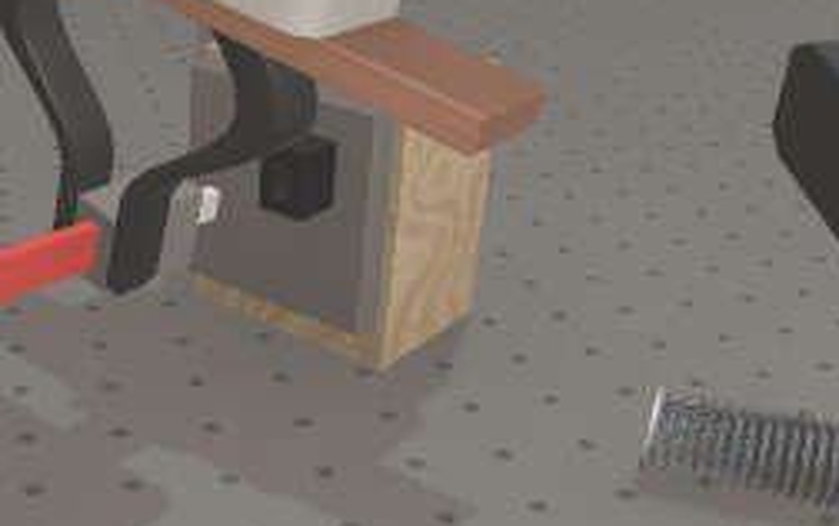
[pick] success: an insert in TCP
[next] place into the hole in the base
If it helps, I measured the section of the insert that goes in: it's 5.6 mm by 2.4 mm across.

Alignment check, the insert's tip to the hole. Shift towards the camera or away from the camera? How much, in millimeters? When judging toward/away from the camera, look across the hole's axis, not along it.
Towards, 4.3 mm

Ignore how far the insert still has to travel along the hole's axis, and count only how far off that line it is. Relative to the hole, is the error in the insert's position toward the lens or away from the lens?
Away from the lens

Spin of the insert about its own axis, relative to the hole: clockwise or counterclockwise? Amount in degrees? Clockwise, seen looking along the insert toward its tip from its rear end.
Can't tell exactly from this view: probably between 20° clockwise and 15° counterclockwise. I'd look again from closer, or from another side.

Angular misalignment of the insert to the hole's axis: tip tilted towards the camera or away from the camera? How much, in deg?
Towards, 4°

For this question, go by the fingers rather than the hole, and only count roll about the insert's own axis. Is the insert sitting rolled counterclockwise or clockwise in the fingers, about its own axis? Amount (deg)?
Unclear from this view: somewhere between 5° clockwise and 29° counterclockwise. A closer look or another angle would help.

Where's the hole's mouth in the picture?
(281, 181)

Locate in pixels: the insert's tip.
(213, 201)

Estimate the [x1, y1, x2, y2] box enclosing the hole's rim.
[273, 163, 289, 199]

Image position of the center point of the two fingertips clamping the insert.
(101, 269)

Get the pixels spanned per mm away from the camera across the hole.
4.0

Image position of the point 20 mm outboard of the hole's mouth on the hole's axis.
(212, 210)

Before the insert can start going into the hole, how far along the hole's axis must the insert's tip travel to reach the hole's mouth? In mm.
14.4 mm

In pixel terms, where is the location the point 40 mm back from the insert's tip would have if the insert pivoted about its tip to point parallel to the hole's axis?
(52, 267)

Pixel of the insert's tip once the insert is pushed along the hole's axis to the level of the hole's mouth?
(262, 181)

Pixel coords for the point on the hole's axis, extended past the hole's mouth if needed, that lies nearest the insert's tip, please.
(232, 202)

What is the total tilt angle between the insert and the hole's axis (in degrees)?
4°
